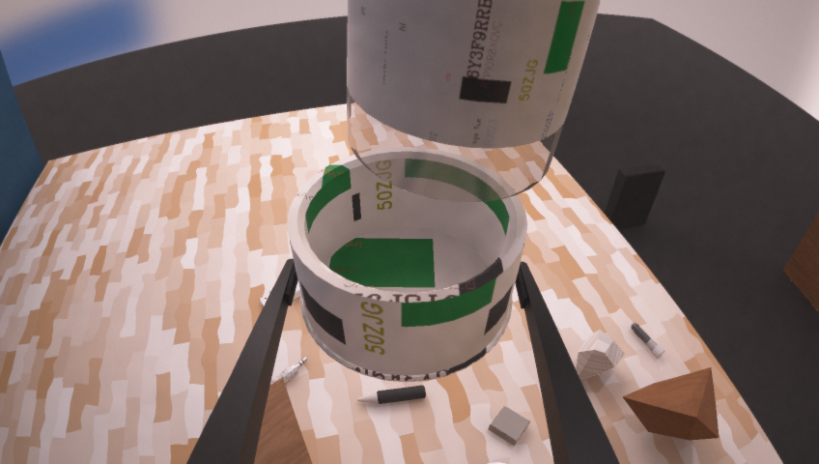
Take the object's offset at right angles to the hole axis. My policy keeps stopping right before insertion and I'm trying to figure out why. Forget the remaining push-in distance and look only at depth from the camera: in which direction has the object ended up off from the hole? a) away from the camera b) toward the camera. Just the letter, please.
a
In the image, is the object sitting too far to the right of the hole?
Yes
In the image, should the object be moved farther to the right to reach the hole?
No
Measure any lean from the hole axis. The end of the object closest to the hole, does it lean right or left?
It leans left.
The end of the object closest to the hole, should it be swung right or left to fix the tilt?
It should be swung right.
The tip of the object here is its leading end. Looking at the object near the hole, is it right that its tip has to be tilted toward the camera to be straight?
Yes
